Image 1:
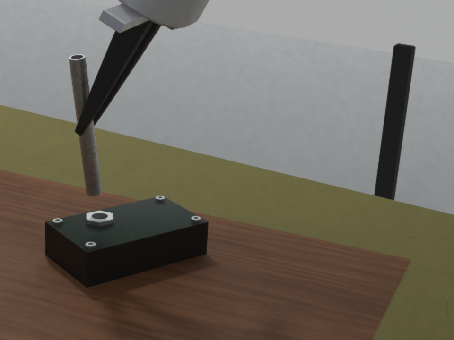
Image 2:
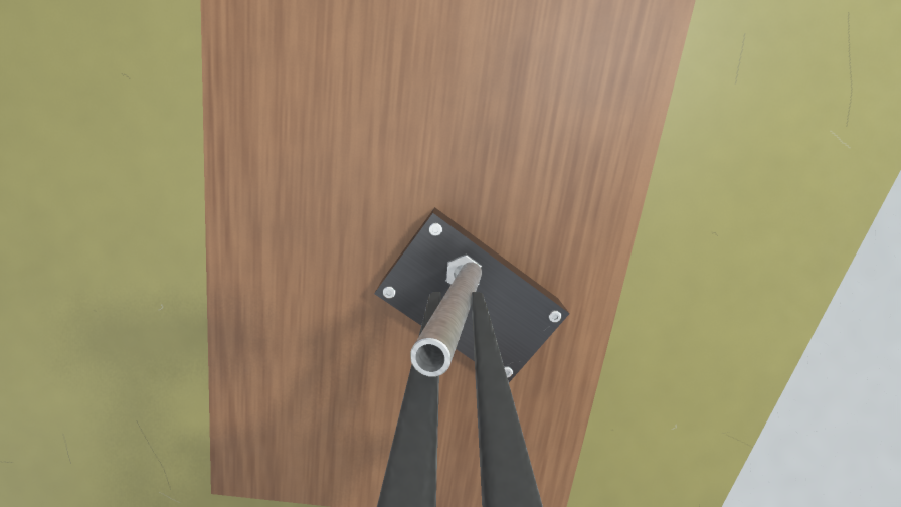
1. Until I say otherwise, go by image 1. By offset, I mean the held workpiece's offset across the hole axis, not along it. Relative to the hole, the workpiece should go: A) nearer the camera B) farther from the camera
A
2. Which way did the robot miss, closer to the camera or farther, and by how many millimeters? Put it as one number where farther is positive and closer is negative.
+4.5 mm
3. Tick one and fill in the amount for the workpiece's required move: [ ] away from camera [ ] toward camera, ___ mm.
Toward camera, 4.5 mm
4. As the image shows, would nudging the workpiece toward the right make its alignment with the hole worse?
No
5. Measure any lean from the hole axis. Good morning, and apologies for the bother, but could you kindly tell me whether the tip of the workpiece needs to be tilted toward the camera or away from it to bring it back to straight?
Toward
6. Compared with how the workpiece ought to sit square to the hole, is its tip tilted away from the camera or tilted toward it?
Away from the camera
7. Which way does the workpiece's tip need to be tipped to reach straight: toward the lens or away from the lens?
Toward the lens, by 7.1°.
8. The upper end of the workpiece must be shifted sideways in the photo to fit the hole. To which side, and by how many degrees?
Right, 6.8°
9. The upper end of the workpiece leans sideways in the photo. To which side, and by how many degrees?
Left, 6.8°
